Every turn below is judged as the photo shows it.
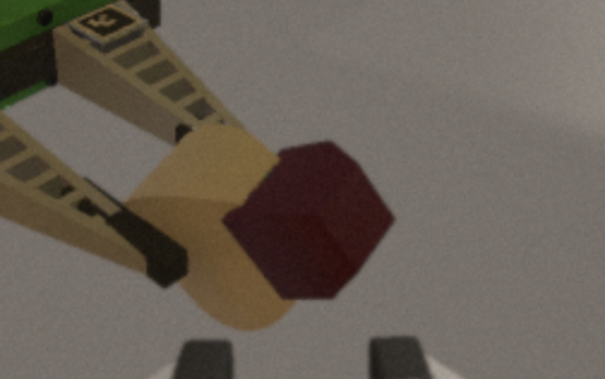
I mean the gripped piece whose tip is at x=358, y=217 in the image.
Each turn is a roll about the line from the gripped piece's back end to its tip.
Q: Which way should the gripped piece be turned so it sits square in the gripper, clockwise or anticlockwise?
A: clockwise
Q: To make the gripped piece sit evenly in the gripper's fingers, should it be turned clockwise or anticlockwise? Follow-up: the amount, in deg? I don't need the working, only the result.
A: 15° clockwise
